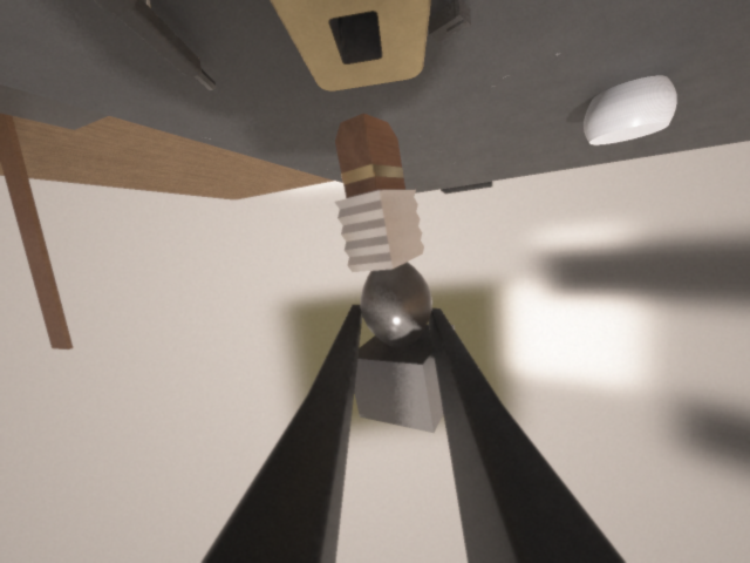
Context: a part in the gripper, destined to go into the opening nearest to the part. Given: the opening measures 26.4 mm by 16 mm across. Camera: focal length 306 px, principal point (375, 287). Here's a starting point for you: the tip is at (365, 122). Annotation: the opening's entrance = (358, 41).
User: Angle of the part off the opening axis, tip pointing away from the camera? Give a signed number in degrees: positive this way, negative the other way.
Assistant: -3

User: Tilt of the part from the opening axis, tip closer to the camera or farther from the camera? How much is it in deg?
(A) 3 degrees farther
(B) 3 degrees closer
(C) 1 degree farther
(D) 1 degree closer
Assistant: B

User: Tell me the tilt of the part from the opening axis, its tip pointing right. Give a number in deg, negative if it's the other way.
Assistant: -5

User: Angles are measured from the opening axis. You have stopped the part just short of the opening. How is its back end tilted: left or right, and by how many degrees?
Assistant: Right, 5°

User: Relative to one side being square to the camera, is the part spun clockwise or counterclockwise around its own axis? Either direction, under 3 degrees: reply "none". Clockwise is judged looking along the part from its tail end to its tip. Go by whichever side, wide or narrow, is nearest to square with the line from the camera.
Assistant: Counterclockwise

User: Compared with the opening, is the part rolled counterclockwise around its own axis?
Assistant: Yes

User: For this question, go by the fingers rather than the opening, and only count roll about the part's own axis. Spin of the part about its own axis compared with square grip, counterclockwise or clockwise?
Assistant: Counterclockwise
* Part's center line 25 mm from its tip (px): (377, 192)
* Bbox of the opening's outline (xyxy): [326, 9, 383, 65]
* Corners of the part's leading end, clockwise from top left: (339, 123), (363, 113), (388, 122), (366, 130)
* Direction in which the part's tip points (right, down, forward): [-0.18, -0.96, -0.21]
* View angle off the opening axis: 60 degrees
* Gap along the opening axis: 27.1 mm
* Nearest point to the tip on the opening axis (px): (366, 122)
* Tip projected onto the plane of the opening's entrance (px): (356, 41)
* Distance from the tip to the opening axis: 0.5 mm
